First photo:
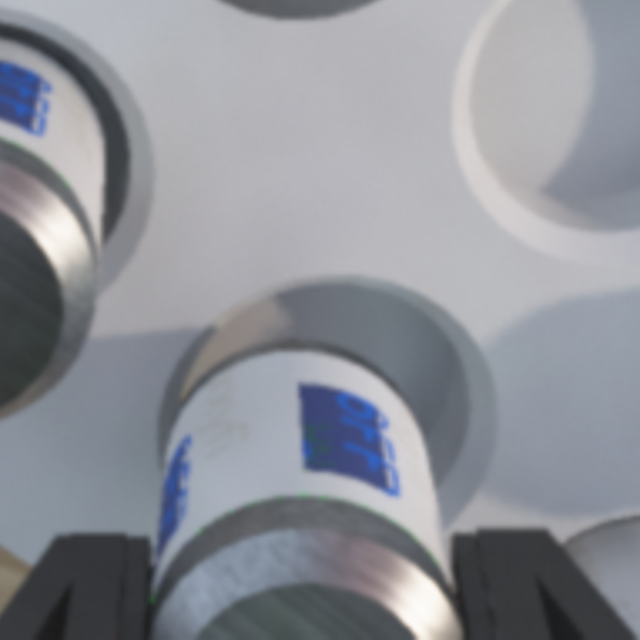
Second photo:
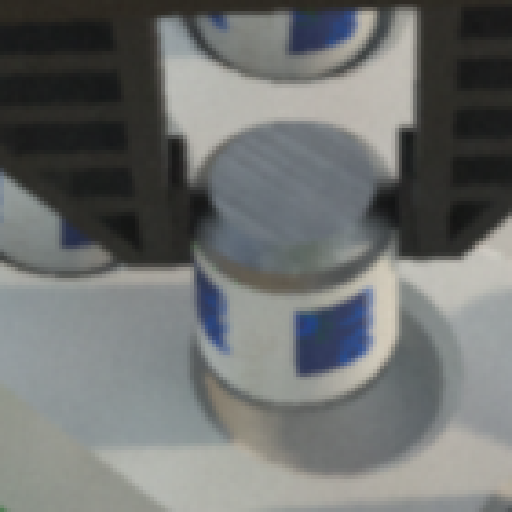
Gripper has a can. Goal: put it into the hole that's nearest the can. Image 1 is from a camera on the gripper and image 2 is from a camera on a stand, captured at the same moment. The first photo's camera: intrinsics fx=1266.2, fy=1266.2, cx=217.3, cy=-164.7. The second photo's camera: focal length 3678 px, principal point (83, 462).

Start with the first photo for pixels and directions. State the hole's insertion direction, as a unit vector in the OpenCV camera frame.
[-0.06, -0.20, 0.98]

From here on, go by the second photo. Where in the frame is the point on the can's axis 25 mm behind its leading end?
(292, 185)

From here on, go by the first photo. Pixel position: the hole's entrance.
(329, 430)

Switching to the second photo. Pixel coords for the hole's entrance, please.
(326, 365)

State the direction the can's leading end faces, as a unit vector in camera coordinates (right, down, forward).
[0.07, 0.61, 0.79]

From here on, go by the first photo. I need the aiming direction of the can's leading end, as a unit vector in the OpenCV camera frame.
[0.03, -0.14, 0.99]

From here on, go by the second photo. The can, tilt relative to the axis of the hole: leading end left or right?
Right

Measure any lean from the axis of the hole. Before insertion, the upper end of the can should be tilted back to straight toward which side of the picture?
Right

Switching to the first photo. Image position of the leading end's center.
(294, 442)

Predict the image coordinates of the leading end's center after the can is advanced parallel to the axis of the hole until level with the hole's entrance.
(291, 427)

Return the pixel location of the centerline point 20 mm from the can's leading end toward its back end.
(304, 633)

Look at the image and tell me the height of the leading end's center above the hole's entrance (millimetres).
2 mm

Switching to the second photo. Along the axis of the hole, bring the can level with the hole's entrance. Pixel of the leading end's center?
(296, 360)

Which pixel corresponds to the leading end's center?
(297, 349)

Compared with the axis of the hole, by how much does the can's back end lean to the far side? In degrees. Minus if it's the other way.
3

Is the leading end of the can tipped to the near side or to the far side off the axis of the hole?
Near side

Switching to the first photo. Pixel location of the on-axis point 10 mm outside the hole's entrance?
(349, 520)

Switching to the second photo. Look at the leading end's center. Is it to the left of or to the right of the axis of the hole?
Left

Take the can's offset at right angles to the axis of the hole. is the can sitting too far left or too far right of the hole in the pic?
too far left

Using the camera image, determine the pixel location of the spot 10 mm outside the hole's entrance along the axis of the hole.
(334, 307)

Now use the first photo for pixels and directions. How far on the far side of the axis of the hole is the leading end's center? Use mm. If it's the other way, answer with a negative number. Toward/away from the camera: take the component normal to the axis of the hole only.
-1
